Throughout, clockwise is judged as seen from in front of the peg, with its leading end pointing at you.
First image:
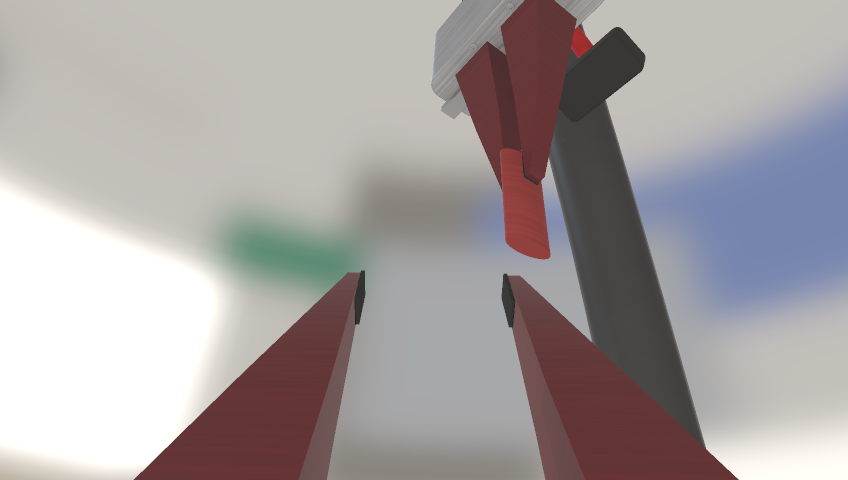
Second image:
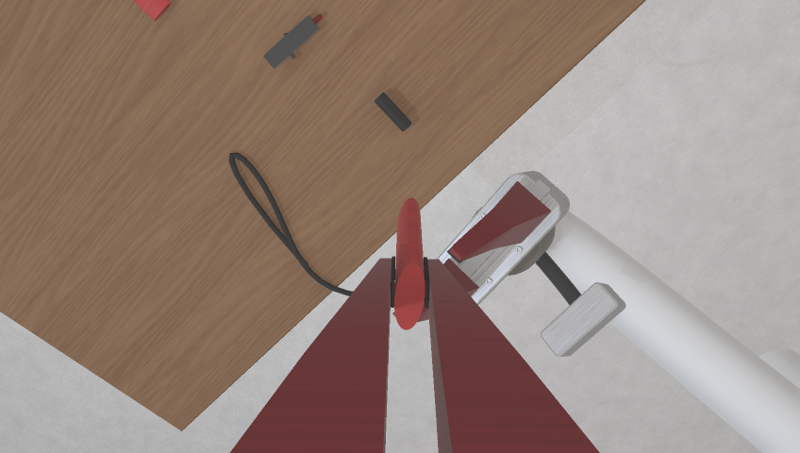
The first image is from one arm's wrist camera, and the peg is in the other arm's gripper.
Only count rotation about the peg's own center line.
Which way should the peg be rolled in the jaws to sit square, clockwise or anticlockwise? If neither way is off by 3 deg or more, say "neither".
clockwise

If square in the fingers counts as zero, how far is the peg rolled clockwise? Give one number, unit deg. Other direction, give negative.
-4
